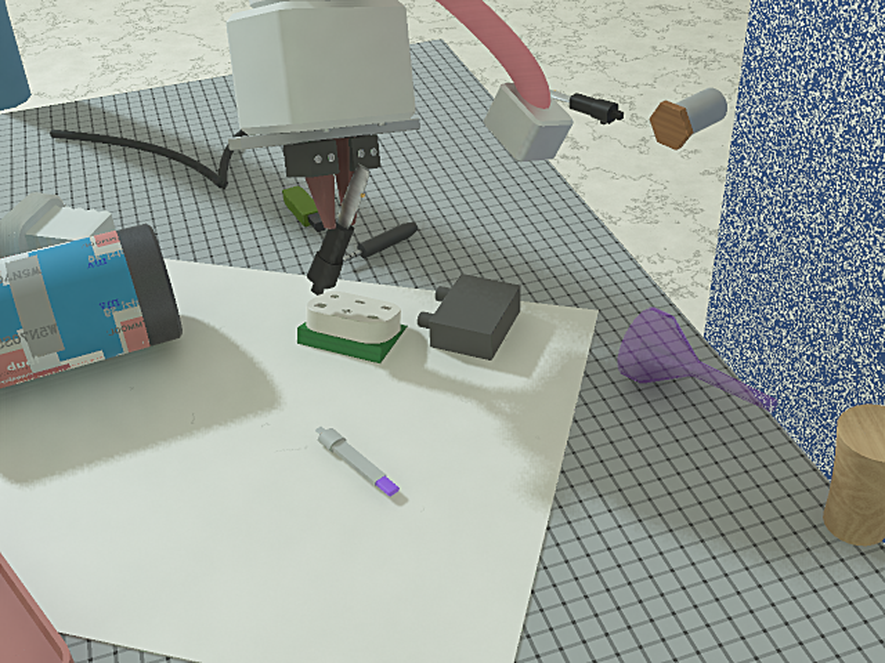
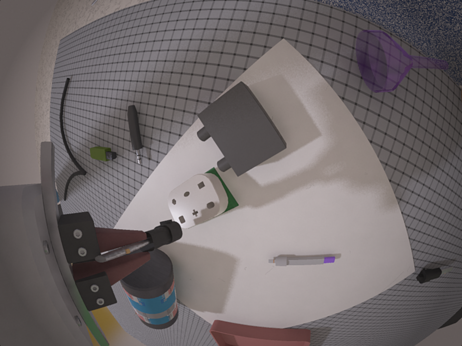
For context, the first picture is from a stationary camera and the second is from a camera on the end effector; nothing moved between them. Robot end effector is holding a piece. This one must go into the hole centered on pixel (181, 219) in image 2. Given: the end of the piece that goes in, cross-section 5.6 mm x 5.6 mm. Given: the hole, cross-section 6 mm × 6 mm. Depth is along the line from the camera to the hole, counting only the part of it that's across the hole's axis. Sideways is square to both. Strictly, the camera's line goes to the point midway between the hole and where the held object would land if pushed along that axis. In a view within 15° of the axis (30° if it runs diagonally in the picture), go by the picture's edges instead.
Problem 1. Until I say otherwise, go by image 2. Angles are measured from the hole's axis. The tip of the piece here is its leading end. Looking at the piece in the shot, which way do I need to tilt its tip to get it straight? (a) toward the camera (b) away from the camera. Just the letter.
a

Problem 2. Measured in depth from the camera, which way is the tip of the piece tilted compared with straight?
Away from the camera

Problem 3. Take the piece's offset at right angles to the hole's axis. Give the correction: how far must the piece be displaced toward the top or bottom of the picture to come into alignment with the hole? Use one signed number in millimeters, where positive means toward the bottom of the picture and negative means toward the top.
-5.6 mm
